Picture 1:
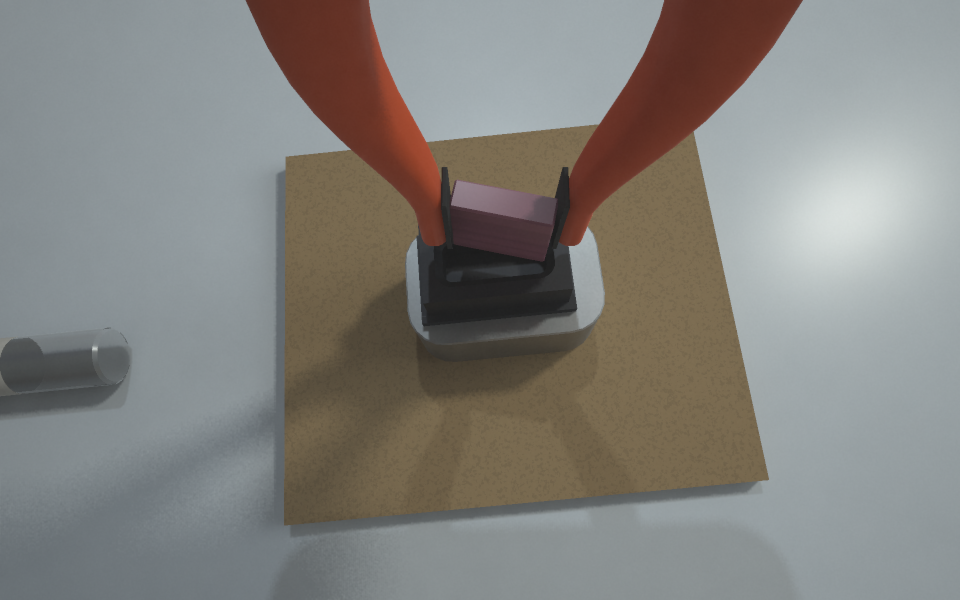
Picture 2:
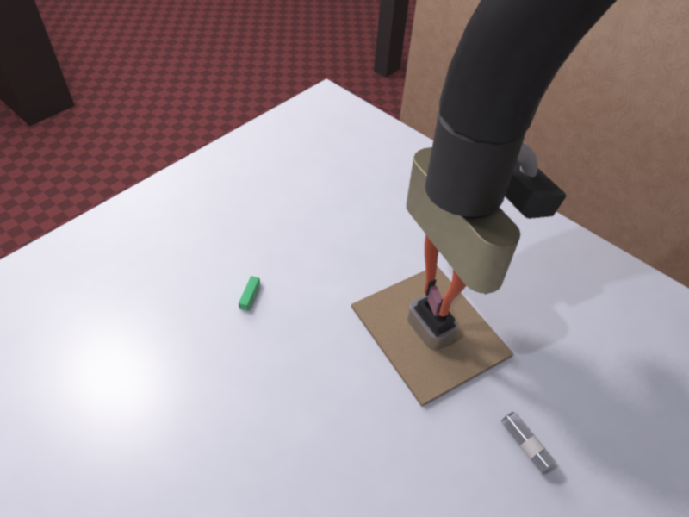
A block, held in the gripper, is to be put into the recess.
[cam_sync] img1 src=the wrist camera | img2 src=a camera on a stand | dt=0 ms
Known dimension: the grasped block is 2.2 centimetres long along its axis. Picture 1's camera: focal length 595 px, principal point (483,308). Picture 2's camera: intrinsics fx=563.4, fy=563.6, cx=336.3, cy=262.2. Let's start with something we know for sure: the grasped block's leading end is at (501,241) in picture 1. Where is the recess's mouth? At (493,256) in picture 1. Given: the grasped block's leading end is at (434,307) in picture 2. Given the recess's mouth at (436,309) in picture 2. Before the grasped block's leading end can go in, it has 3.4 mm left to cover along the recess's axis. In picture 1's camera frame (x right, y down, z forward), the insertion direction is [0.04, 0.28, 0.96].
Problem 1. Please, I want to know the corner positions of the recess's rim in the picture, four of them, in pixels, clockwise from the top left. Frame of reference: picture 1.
(440,242), (543,231), (548,270), (443,280)

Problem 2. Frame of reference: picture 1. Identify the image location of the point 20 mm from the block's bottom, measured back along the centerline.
(503,205)

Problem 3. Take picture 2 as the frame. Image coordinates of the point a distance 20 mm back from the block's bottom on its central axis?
(437,295)

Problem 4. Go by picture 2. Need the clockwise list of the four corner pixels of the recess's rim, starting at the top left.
(425,302), (433,299), (448,317), (440,321)

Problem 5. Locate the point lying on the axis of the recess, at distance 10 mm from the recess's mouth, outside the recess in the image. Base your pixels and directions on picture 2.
(438,304)

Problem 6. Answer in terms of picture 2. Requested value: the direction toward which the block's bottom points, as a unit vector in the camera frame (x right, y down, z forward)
[-0.03, 0.67, 0.74]

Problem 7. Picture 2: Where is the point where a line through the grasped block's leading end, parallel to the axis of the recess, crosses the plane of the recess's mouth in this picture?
(433,309)

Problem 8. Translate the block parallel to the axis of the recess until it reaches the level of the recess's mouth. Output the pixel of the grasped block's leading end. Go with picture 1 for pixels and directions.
(501,246)

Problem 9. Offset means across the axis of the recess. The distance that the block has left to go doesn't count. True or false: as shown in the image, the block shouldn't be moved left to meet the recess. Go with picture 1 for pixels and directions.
False

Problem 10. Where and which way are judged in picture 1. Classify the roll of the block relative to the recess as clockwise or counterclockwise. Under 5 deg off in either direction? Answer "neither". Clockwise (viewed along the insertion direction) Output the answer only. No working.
clockwise

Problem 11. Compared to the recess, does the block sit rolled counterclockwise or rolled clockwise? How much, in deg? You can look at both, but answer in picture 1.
clockwise, 17.0 deg

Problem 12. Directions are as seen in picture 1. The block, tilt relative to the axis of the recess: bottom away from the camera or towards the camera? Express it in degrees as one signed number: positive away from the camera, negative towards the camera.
+0.9

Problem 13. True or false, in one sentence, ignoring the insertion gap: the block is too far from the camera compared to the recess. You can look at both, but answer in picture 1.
True, it is too far from the camera.

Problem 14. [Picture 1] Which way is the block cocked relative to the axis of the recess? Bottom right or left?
left

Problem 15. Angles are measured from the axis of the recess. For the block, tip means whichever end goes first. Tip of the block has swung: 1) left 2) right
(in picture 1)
1

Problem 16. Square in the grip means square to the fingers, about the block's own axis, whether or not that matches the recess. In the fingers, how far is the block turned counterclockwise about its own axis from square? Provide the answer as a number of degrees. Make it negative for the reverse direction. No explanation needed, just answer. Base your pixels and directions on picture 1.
-11.8
